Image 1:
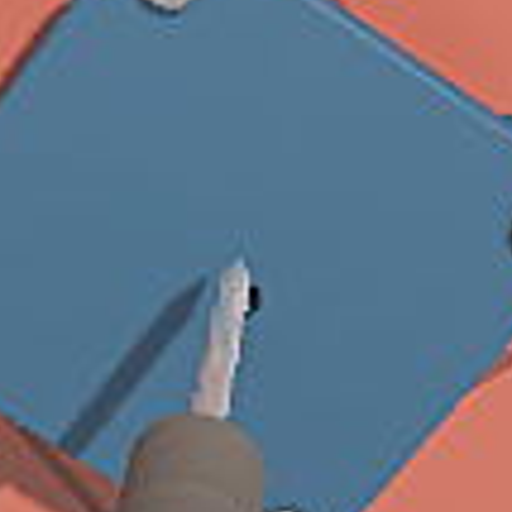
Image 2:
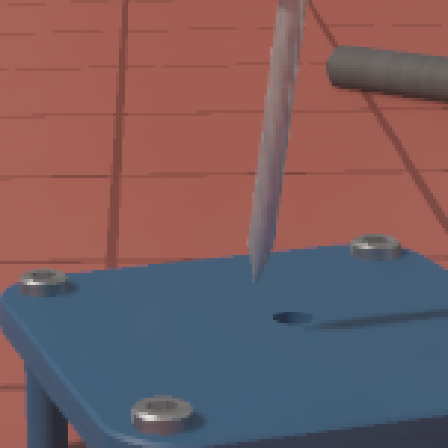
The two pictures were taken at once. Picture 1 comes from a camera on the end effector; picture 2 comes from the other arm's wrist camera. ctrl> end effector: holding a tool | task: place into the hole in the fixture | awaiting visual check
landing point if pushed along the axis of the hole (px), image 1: (238,227)
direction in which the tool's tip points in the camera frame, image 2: [-0.05, 0.89, 0.45]
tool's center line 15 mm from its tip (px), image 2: (274,140)
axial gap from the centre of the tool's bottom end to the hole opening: 6.1 mm
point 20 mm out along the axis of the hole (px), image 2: (299,133)
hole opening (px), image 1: (238,299)
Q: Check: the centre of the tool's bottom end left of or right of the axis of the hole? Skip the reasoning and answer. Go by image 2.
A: left
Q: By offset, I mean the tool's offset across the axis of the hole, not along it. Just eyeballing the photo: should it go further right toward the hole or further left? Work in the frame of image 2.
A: It should go further right.
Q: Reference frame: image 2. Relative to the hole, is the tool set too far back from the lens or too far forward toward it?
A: Too far forward toward the lens, 6.4 mm.
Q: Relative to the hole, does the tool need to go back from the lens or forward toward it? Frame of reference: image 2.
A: Back from the lens, 6.4 mm.
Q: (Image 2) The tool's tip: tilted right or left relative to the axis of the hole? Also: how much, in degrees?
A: 5.6 degrees left
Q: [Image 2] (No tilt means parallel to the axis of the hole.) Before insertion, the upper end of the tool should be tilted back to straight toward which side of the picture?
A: Left
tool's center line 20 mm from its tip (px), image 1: (214,383)
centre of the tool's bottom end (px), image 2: (256,281)
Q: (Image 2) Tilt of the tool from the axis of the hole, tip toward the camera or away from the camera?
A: away
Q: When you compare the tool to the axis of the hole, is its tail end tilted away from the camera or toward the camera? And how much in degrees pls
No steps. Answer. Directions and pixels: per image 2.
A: 3.4 degrees toward
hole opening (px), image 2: (293,318)
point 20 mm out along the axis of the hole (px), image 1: (242,421)
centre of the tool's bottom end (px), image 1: (239,259)
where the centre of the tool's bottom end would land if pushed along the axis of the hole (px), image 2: (254,337)
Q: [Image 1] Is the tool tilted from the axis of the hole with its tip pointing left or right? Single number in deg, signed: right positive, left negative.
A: 6.5
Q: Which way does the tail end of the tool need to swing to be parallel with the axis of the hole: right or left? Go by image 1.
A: right
